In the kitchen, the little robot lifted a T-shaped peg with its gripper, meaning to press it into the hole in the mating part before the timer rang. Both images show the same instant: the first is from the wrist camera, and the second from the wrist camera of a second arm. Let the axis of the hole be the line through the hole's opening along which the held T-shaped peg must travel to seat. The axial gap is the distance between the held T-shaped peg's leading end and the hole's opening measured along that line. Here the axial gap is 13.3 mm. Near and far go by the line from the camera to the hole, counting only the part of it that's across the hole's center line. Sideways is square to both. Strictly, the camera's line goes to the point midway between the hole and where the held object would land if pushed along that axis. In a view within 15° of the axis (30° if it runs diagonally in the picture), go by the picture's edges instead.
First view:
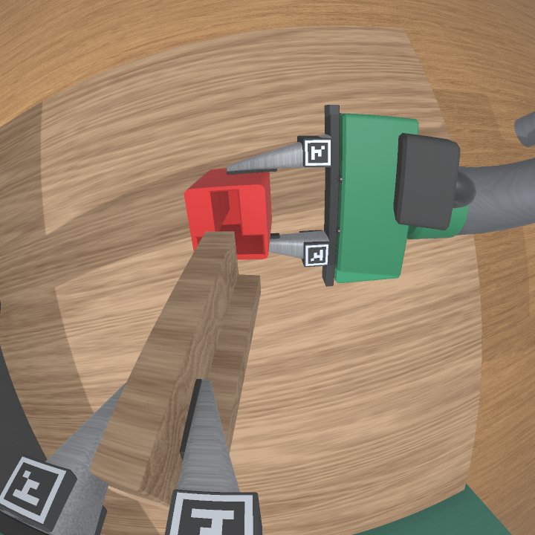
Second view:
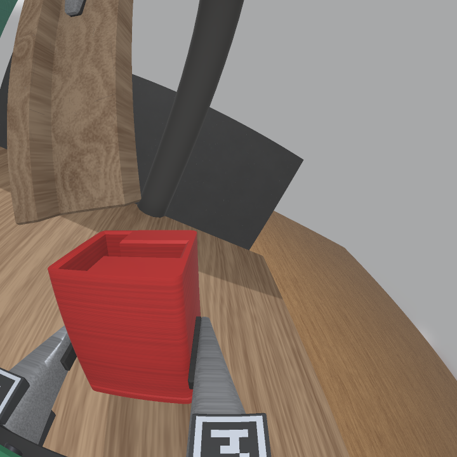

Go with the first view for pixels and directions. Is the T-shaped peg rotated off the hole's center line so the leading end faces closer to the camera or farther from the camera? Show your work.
If it were straight, the T-shaped peg would be seen about 31° from end-on
It's seen about 37° from end-on
Its tail end leans 37 - 31 = 6° farther from the camera, so its leading end points closer to the camera
So: closer
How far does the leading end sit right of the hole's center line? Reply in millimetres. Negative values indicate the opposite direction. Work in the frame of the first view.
6.2
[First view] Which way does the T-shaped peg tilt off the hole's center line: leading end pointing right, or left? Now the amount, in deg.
right, 1°
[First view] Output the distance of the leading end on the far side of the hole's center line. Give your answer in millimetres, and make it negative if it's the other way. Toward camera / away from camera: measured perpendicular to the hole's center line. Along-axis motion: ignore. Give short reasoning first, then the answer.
The first view: leading end at [224, 262], hole at [226, 225]
The second view: leading end at [87, 209], hole at [129, 247]
Let g be the gap along the axis, d the offset away from the first view's camera, and s the offset to the right in the first view
s ≈ 6.2 mm
In the first view it looks 18.0 mm out along the axis: 0.41 g + 0.91 d - 0.04 s = 18.0
In the second view it looks 14.8 mm out along the axis: 0.95 g + 0.24 d - 0.21 s = 14.8
Solving: g = 13.4 mm, d = 14.0 mm
So: 14.0
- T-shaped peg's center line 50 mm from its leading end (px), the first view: [197, 333]
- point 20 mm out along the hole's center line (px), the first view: [219, 240]
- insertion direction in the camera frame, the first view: [0.07, -0.51, 0.86]
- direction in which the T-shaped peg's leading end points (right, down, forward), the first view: [0.12, -0.59, 0.80]
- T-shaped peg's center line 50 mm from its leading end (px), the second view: [78, 75]
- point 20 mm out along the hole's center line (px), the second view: [124, 188]
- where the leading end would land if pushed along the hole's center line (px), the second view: [92, 246]
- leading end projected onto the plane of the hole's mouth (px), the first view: [228, 250]
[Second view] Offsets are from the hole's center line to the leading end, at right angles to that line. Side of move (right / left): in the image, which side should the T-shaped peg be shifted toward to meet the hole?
Right
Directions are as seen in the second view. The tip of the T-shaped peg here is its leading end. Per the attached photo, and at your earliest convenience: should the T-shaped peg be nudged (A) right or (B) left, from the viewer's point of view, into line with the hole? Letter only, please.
A
